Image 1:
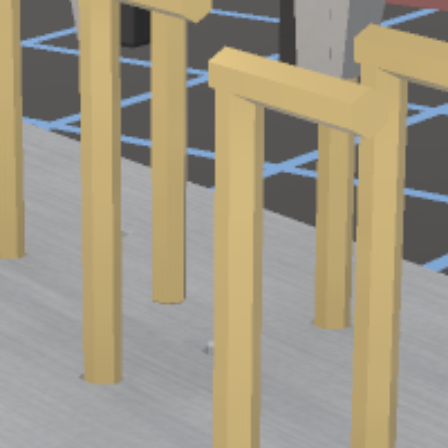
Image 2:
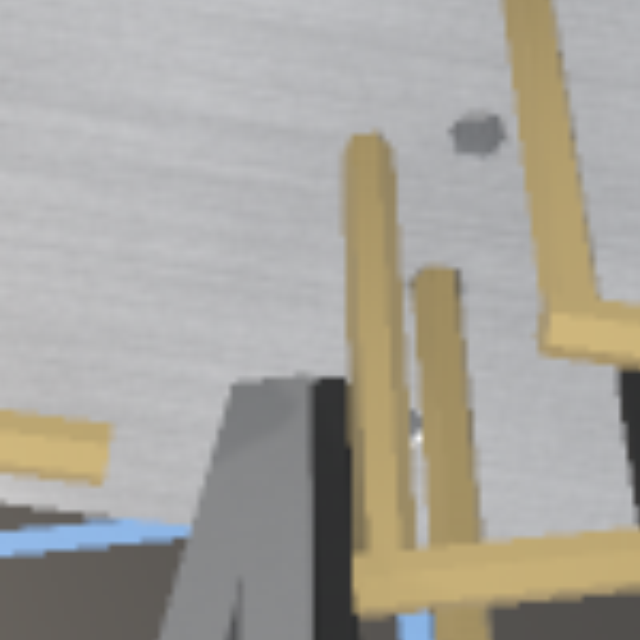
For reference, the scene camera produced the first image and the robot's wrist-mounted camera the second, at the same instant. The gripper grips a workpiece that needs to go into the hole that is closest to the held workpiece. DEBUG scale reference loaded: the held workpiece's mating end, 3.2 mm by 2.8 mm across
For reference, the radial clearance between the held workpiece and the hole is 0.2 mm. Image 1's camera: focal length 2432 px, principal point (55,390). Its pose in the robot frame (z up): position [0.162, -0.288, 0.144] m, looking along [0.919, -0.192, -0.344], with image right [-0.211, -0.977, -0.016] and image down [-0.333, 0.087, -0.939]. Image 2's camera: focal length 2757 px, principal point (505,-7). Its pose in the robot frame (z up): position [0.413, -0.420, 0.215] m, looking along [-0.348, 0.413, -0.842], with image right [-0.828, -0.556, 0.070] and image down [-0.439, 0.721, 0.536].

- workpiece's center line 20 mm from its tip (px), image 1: (169,74)
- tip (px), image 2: (367,150)
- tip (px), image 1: (169,300)
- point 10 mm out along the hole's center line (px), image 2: (489,234)
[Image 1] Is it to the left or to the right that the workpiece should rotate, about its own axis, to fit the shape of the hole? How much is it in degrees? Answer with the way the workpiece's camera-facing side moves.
Unclear from this view: somewhere between 25° left and 4° right. I'd look again from closer, or from another side.
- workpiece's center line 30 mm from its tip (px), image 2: (382,486)
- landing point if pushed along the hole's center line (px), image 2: (366,125)
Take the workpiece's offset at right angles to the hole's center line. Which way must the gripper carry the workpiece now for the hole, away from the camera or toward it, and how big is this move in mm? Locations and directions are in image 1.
Toward the camera, 5.4 mm.
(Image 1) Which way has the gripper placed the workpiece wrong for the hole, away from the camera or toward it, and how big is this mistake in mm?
Away from the camera, 5.4 mm.
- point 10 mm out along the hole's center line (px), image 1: (221,236)
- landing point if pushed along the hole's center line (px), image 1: (169,328)
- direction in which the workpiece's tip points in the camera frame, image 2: [-0.07, -0.53, 0.84]
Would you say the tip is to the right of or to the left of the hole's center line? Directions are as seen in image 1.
left
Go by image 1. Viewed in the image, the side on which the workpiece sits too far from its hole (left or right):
Left
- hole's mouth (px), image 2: (479,136)
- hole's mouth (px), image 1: (221,348)
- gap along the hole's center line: 2.6 mm
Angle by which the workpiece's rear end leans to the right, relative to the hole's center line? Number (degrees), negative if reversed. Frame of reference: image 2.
0
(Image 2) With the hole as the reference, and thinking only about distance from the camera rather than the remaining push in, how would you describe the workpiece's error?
Closer to the camera than the target
